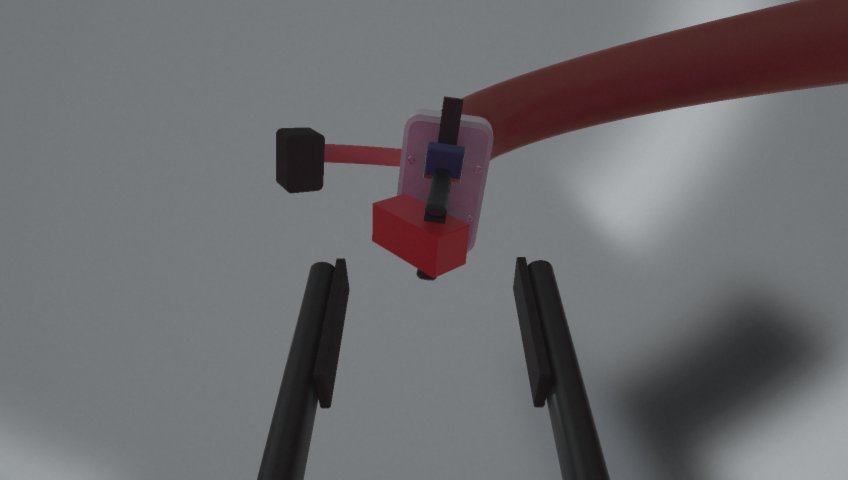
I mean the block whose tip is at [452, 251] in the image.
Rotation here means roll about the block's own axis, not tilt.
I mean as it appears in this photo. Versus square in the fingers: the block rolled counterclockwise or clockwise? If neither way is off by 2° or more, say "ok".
counterclockwise
